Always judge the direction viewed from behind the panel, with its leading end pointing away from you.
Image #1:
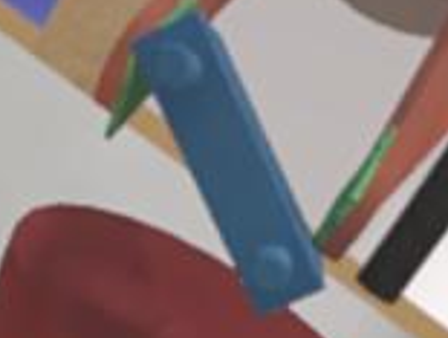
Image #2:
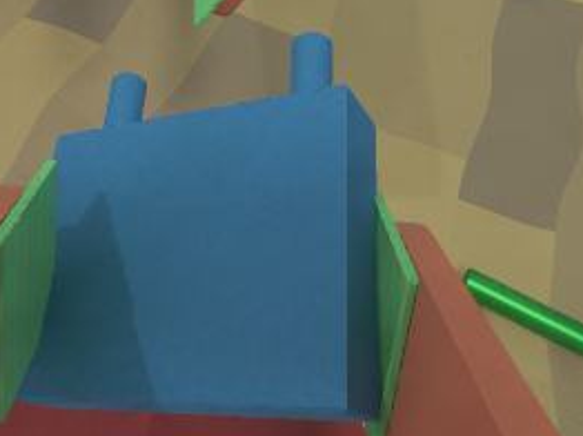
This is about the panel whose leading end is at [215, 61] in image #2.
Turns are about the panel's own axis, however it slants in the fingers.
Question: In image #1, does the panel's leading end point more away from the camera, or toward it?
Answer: Toward
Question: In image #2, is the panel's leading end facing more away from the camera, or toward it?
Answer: Away
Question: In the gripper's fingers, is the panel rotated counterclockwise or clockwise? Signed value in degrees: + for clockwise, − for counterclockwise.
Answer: -32
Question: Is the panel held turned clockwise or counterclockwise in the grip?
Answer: Counterclockwise
